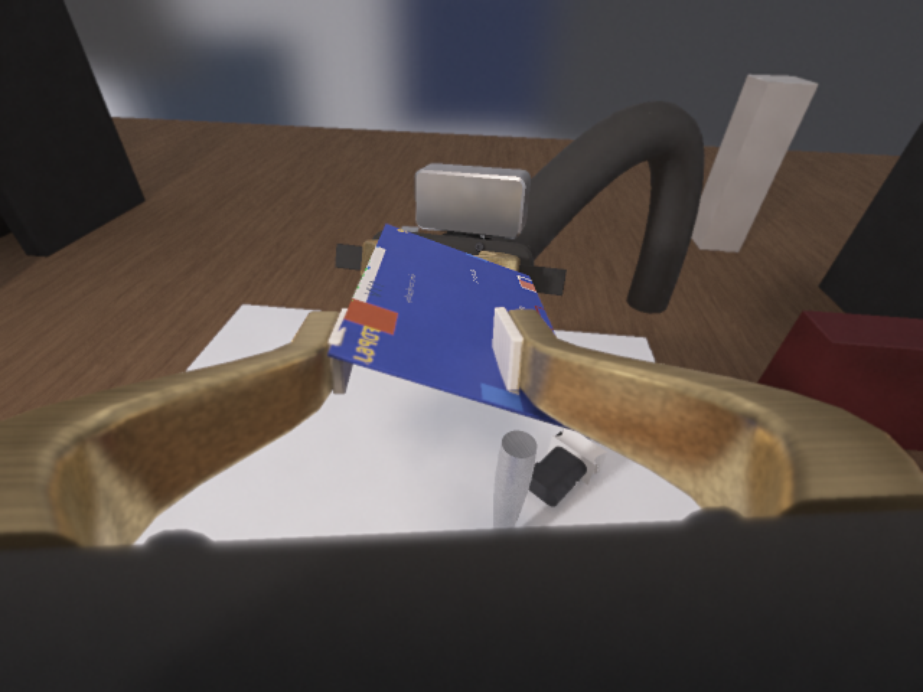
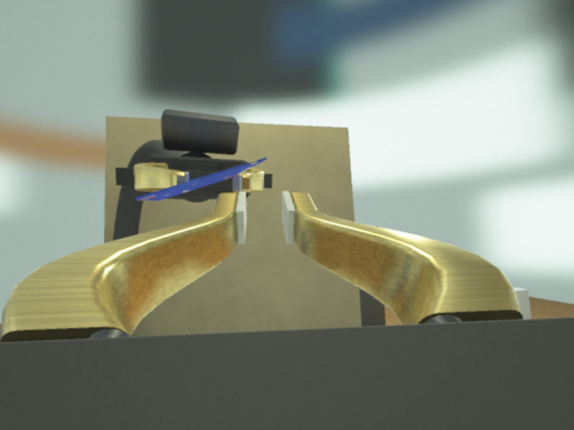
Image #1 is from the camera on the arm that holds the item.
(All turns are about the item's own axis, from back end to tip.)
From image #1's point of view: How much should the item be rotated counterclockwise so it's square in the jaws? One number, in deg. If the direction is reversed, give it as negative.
+19
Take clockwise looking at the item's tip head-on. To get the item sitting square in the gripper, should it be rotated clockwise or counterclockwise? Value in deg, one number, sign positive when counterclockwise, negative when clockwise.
-19
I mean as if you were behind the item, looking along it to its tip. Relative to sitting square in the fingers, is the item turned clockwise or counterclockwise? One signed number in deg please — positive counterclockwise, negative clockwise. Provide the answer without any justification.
-19
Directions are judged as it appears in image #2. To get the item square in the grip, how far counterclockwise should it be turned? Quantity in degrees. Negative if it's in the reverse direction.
-19
